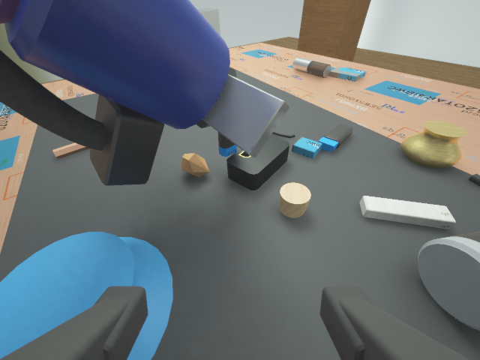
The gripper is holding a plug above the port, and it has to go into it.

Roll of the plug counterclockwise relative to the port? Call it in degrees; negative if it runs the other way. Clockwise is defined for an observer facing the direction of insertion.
-11
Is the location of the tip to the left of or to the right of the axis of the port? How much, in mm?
17.2 mm left
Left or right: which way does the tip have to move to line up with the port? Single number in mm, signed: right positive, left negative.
17.2
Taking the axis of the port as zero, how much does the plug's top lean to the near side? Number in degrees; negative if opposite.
3
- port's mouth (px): (249, 151)
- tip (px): (229, 152)
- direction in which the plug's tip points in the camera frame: [-0.02, 0.70, 0.71]
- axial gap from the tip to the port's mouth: 2.8 mm
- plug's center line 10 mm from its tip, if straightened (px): (228, 142)
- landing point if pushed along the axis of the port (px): (229, 155)
